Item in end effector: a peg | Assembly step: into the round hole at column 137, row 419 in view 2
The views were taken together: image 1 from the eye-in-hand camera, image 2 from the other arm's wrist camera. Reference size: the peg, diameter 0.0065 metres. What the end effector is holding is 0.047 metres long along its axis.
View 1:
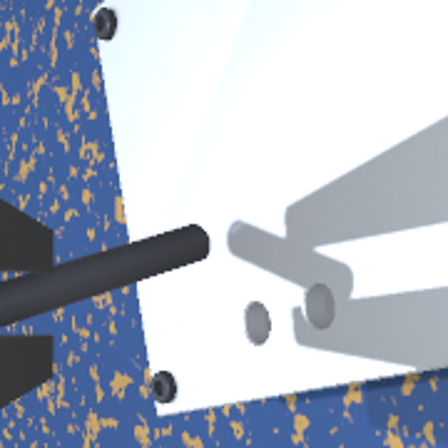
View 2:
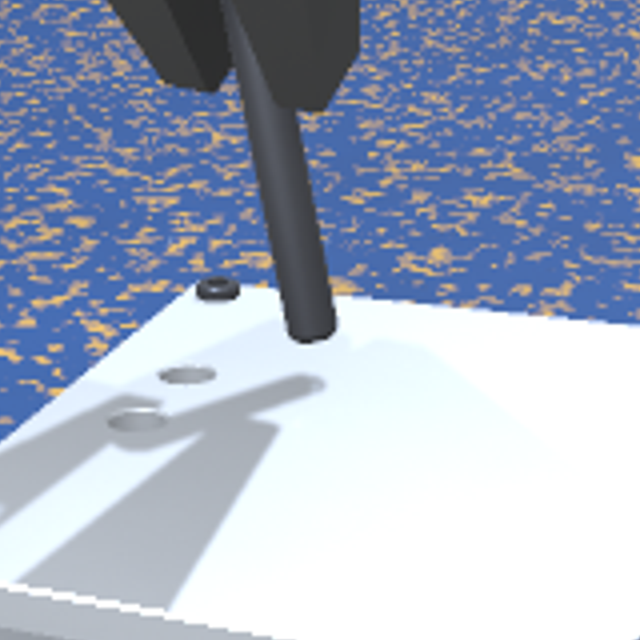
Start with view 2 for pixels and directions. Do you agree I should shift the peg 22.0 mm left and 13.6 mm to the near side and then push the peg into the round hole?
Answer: No. Swing the peg's back end 11° right and 7° to the near side, pivoting on its tip. Then make that move, and guide it straight in.
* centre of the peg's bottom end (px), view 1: (202, 240)
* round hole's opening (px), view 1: (318, 306)
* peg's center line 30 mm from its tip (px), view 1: (50, 288)
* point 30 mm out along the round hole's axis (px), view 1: (158, 322)
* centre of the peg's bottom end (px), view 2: (314, 338)
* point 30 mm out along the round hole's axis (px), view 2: (129, 178)
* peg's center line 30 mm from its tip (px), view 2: (268, 105)
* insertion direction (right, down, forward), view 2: [0.03, 0.94, 0.33]
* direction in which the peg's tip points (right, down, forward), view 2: [0.21, 0.96, 0.21]
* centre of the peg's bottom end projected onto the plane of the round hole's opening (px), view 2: (314, 375)
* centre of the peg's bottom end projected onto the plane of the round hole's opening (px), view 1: (226, 239)
